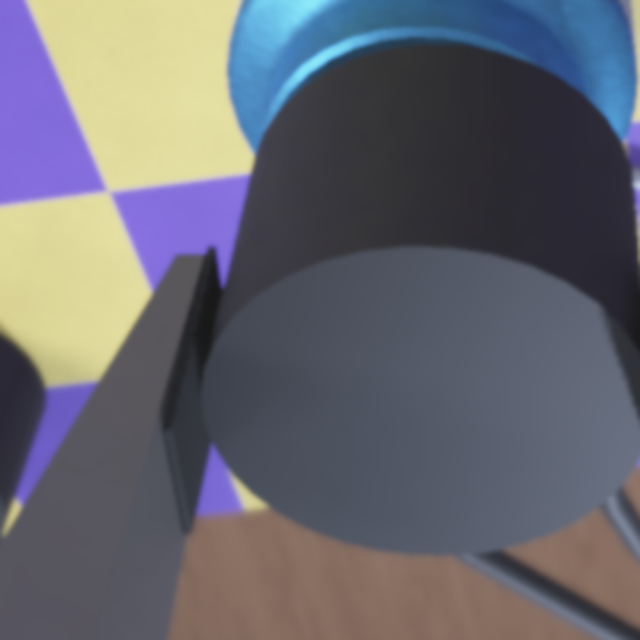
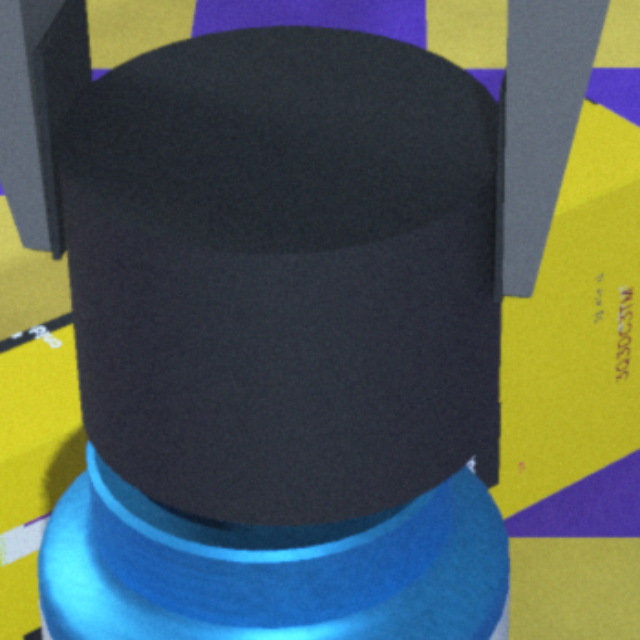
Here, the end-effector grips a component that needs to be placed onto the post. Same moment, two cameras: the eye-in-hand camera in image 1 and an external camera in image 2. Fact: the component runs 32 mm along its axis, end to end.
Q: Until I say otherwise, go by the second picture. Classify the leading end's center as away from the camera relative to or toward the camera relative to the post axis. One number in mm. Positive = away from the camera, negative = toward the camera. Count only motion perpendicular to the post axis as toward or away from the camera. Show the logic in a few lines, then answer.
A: The second picture: leading end at [290, 393], post at [269, 436]
The first picture: leading end at [443, 199], post at [426, 167]
Let g be the gap along the axis, d the offset away from the second picture's camera, and s the offset to the right in the second picture
s ≈ 2.3 mm
In the second picture it looks 4.4 mm out along the axis: 0.79 g + 0.61 d = 4.4
In the first picture it looks 3.4 mm out along the axis: 0.64 g - 0.73 d - 0.26 s = 3.4
Solving: g = 5.8 mm, d = -0.4 mm
Answer: -0.4
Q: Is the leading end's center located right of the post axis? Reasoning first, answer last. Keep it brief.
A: Leading end at [290, 393], post at [269, 436]
Gap along the axis ≈ 5.8 mm
Pushed straight on, it lands at [291, 438]
Its miss has a component of 21.8 px right
Scale that way ≈ 9.52 px/mm
Offset = 21.8 / 9.52 = 2.3 mm
Answer: yes
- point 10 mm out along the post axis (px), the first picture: [420, 225]
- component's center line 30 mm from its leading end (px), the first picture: [429, 402]
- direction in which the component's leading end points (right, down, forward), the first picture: [0.00, -0.57, 0.82]
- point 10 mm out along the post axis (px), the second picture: [267, 359]
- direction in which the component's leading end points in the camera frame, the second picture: [0.01, 0.84, 0.55]
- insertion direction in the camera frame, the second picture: [0.01, 0.84, 0.55]
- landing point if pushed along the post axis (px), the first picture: [445, 166]
